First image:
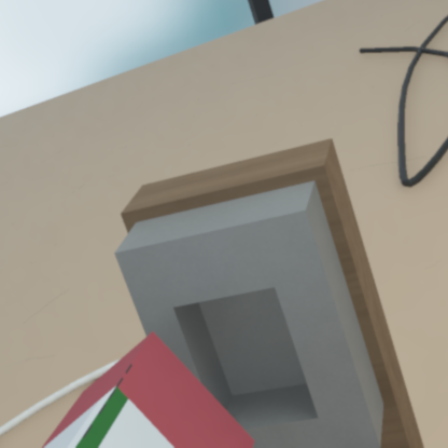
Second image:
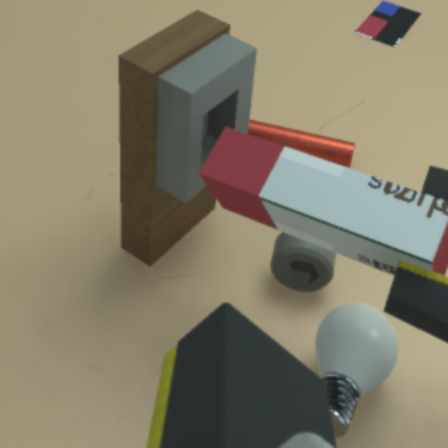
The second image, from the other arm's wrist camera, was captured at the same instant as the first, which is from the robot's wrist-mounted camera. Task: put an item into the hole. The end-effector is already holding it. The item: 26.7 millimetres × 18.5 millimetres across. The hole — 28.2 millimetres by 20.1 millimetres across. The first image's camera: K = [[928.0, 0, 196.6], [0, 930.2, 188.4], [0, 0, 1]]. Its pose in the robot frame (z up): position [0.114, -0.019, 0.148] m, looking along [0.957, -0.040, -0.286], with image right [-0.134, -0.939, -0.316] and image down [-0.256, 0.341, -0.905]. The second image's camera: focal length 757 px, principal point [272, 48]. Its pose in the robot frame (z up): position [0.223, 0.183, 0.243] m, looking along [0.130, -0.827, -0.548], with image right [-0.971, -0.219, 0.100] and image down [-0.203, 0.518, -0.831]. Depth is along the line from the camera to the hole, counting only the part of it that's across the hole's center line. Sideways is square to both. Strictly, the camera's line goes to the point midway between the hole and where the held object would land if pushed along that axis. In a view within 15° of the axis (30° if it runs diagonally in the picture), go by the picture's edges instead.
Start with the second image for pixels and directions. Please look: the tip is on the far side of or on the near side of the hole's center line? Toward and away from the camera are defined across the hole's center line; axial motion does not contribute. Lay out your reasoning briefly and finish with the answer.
The second image: tip at [224, 168], hole at [219, 132]
The first image: tip at [167, 415], hole at [246, 362]
Let g be the gap along the axis, d the offset away from the second image's camera, and s the offset downward in the second image
s ≈ 10.2 mm
In the second image it looks 7.4 mm out along the axis: 0.9 g + 0.44 d - 0.01 s = 7.4
In the first image it looks -10.4 mm across the axis (right is positive): 0.97 d - 0.23 s = -10.4
Solving: g = 12.4 mm, d = -8.3 mm
=> Near side

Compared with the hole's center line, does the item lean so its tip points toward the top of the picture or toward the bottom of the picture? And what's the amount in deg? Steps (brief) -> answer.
Tip at [224, 168]
50 mm back along its center line: [356, 217]
If it were straight, that would be at [349, 239]
The difference has a component of 23.2 px toward the top of the picture
At about 3.21 px/mm, that's 23.2 / 3.21 = 7.2 mm
Its back end leans asin(7.2 / 50) = 8° that way, so its tip points toward the bottom of the picture
=> 8 degrees down

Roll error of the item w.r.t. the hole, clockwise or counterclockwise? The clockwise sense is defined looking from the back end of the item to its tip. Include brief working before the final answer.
Across its tip, its midline runs from [211, 191] to [236, 145]
Matched to the hole, that would run from [208, 183] to [238, 154]
So it's rolled about 27° counterclockwise
=> Counterclockwise

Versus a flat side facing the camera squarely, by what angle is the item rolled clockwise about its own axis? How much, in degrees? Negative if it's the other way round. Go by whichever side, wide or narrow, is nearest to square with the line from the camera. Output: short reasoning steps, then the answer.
Across its tip, its midline runs from [211, 191] to [236, 145]
Square to the camera, that would run from [214, 194] to [233, 142]
So it's rolled about 19° clockwise
=> 19
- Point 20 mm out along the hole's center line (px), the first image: [225, 426]
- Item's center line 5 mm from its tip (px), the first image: [160, 428]
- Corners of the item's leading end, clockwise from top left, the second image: [225, 126], [246, 163], [222, 208], [198, 173]
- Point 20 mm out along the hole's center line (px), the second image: [264, 156]
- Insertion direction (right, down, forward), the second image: [-0.82, -0.38, 0.43]
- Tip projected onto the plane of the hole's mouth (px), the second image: [196, 152]
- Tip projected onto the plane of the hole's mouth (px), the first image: [183, 378]
